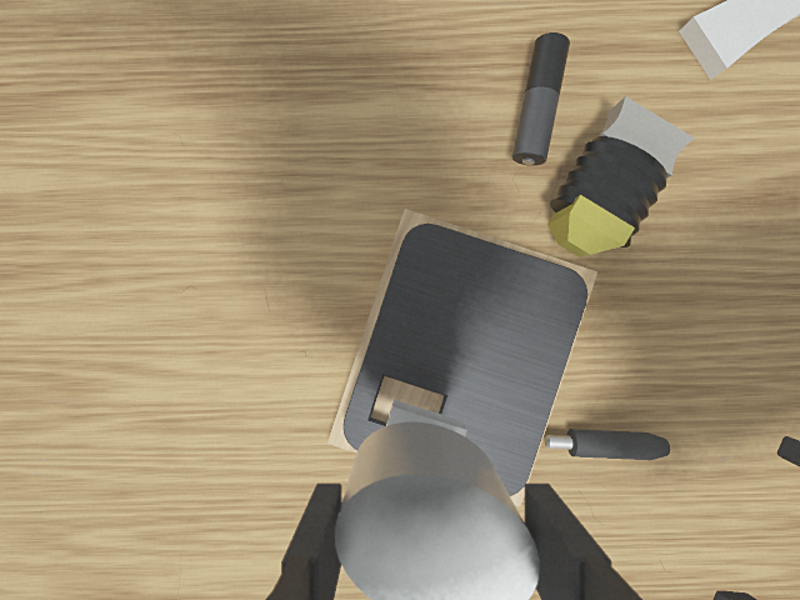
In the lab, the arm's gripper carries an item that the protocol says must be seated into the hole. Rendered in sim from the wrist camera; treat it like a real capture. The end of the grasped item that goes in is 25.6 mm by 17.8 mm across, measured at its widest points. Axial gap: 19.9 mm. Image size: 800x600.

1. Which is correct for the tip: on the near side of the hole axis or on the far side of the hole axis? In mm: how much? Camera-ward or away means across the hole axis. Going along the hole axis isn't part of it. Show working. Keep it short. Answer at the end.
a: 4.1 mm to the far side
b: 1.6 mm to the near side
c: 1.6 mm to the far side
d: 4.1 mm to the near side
Tip at (420, 432), hole at (407, 407)
Gap along the axis ≈ 19.9 mm
Pushed straight in, it lands at (418, 416)
Its miss has a component of 10.2 px to the far side
Scale that way ≈ 2.46 px/mm
Offset = 10.2 / 2.46 = 4.1 mm
So: a
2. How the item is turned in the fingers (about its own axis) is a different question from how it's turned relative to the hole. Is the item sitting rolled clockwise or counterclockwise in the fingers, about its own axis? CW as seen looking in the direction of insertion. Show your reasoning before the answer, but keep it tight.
Across its tip, its midline runs from (388, 422) to (453, 443)
Square in the fingers, that would run from (386, 432) to (454, 432)
So it's rolled about 17° clockwise
So: Clockwise
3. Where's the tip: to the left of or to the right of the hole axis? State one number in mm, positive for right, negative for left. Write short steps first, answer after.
Tip at (420, 432), hole at (407, 407)
Gap along the axis ≈ 19.9 mm
Pushed straight in, it lands at (418, 416)
Its miss has a component of 9.8 px right
Scale that way ≈ 2.46 px/mm
Offset = 9.8 / 2.46 = 4.0 mm
So: 4.0
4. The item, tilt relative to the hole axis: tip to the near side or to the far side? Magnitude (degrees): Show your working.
Tip at (420, 432)
50 mm back along its center line: (430, 502)
If it were straight, that would be at (430, 501)
The difference has a component of 0.7 px to the far side
At about 4.22 px/mm, that's 0.7 / 4.22 = 0.2 mm
Its tail end leans asin(0.2 / 50) = 0° that way
So: 0°
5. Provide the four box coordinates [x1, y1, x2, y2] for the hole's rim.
[370, 376, 445, 439]
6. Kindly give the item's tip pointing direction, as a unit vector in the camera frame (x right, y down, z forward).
[0.01, -0.01, 1.00]
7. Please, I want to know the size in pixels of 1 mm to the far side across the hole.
2.5
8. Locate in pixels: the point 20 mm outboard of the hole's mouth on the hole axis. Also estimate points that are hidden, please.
(408, 422)
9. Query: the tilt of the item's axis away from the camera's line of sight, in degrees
18
